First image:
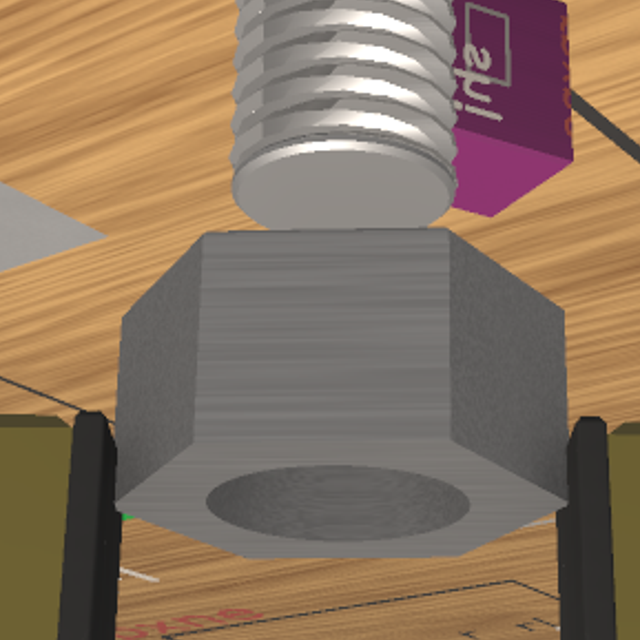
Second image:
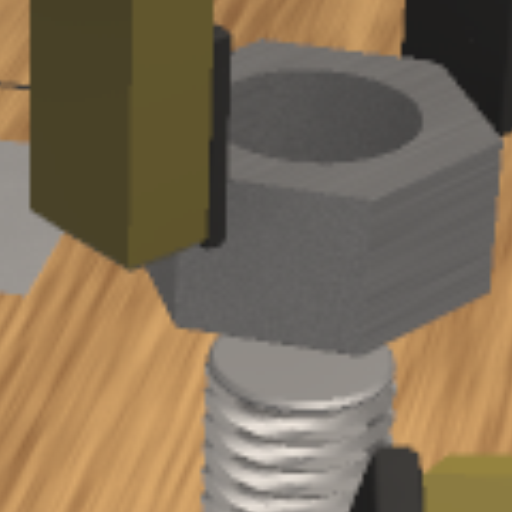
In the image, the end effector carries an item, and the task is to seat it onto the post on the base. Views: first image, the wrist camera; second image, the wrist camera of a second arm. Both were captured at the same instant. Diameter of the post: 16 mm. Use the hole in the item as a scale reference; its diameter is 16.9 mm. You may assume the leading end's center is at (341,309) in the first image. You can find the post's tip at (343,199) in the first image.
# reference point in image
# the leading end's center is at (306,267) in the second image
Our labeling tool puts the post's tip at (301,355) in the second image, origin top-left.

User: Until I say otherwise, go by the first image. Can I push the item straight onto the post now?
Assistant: Yes. It's lined up and straight, so push it straight on.
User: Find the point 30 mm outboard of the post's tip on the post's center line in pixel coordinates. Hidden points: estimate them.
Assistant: (337,633)
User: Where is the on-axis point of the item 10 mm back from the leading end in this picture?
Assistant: (339,452)
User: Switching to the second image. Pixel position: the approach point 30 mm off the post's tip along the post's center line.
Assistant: (318,18)
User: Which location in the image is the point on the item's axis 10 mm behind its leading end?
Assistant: (312,156)
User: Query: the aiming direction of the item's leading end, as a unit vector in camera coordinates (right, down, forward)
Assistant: [0.00, 0.87, 0.49]
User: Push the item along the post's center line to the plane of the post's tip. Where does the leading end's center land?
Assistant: (302,355)
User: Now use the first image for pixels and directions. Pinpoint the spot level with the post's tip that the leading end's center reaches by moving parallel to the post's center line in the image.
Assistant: (343,199)
